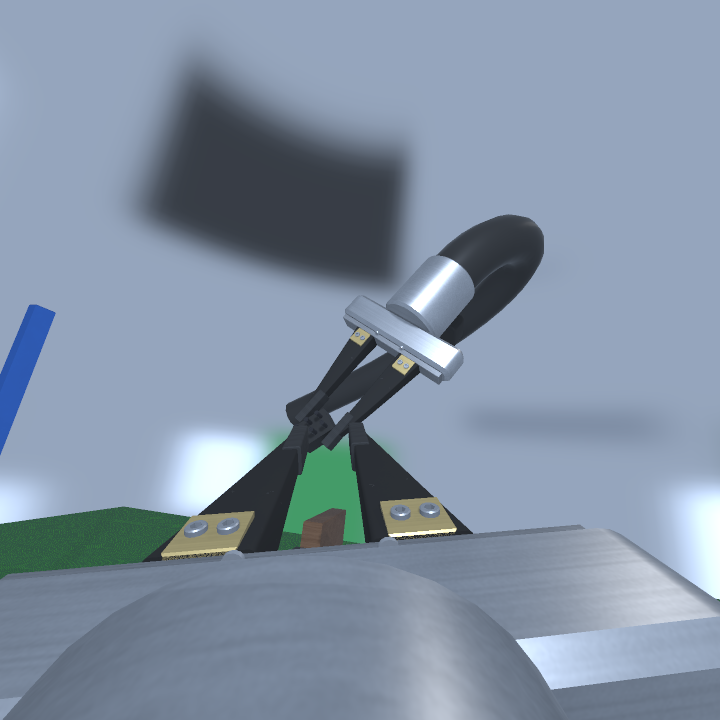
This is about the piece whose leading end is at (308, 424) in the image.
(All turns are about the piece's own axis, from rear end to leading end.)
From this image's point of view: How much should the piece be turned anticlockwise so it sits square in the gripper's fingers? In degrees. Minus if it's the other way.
18
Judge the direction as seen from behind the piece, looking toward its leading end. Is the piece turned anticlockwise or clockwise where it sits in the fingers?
anticlockwise
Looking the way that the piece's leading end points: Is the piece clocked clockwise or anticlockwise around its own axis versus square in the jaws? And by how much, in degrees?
18° anticlockwise
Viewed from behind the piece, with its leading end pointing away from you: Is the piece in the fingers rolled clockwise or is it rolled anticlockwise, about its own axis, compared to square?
anticlockwise
